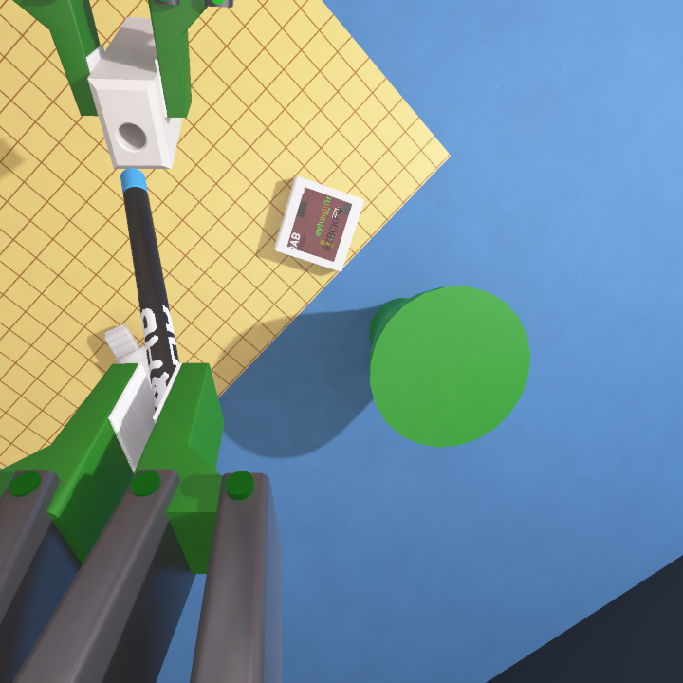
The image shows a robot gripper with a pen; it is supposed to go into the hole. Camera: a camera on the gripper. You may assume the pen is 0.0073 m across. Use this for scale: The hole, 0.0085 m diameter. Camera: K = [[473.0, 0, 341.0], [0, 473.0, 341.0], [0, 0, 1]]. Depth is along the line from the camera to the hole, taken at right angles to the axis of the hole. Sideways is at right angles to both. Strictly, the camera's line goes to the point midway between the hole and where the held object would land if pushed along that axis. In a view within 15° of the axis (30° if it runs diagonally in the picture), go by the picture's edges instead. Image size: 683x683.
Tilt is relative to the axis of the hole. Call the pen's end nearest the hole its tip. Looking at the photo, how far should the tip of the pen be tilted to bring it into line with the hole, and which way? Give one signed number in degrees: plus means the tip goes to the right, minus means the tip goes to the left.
16°
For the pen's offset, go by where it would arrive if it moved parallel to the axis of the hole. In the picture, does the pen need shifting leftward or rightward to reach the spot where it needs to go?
It needs shifting leftward.
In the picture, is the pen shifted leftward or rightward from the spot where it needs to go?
It's shifted rightward.
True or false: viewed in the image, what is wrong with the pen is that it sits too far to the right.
True
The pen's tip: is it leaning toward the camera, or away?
toward
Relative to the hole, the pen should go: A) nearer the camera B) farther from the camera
A
